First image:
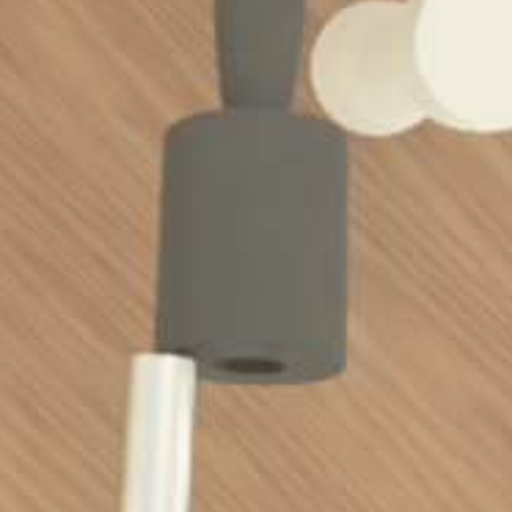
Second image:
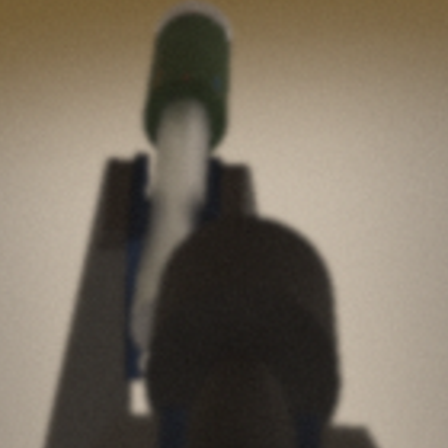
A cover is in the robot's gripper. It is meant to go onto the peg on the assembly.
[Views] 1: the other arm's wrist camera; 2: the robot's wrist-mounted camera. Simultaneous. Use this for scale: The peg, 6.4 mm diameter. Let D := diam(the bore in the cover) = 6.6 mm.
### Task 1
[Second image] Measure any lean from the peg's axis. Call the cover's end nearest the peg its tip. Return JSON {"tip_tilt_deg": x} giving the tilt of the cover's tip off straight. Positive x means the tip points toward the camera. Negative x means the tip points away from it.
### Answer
{"tip_tilt_deg": -2}
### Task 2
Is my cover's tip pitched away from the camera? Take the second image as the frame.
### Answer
Yes.
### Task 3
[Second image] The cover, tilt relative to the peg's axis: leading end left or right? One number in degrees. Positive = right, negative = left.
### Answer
1
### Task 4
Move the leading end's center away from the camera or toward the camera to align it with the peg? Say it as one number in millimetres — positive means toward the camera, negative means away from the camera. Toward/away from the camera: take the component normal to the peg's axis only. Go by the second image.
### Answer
-3.7
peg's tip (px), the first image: (161, 361)
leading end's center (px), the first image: (249, 366)
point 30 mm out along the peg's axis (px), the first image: (181, 34)
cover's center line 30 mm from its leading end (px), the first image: (258, 50)
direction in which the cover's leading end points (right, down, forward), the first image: [-0.06, 0.95, -0.29]
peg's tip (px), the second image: (164, 327)
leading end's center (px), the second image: (245, 298)
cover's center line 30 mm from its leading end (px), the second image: (240, 423)
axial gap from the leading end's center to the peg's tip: 0.8 mm
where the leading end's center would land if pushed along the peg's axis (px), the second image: (245, 295)
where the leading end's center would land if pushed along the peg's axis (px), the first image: (248, 374)
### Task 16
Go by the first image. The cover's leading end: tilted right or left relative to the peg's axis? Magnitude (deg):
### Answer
right, 1°
